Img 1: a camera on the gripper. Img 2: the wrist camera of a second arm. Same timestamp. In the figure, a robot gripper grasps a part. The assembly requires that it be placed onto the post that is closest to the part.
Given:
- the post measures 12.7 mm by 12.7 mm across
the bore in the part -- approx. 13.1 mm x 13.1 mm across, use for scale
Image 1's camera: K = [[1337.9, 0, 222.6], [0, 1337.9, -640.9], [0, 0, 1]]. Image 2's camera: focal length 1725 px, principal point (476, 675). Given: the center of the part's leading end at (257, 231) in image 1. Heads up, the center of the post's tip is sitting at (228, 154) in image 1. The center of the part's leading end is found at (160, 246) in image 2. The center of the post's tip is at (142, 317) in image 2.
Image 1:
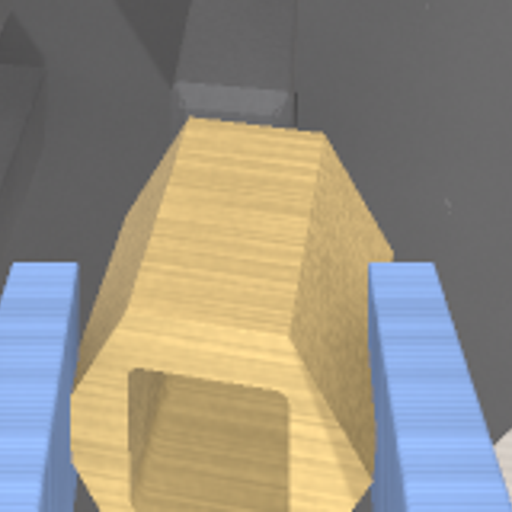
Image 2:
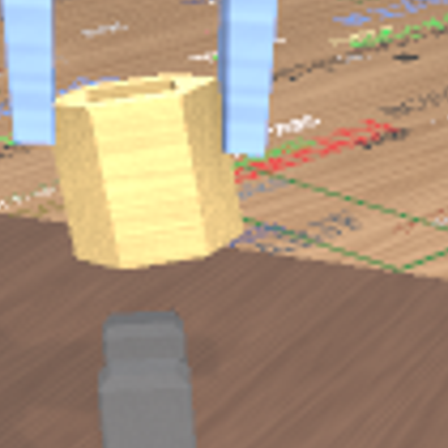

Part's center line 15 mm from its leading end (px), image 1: (228, 362)
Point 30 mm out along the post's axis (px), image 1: (195, 388)
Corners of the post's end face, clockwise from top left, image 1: (180, 101), (280, 110), (276, 207), (176, 197)
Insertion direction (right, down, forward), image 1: [0.09, -0.06, 0.99]
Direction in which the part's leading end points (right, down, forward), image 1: [0.19, -0.12, 0.97]
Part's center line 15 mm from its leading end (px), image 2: (142, 148)
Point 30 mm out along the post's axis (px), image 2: (123, 119)
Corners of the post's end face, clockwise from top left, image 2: (108, 313), (175, 309), (176, 322), (107, 326)
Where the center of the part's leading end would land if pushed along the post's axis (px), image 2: (167, 316)
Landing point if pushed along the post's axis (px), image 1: (264, 158)

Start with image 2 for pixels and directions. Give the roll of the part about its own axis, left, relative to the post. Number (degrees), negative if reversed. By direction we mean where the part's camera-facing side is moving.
-2.2

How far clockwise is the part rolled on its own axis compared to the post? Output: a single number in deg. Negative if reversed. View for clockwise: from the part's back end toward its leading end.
-2.2

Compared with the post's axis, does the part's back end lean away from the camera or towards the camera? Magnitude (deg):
3.7 deg towards

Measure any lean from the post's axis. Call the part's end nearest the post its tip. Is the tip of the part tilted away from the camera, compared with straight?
Yes

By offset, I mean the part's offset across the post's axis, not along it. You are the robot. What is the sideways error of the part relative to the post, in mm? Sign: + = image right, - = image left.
+3.8 mm
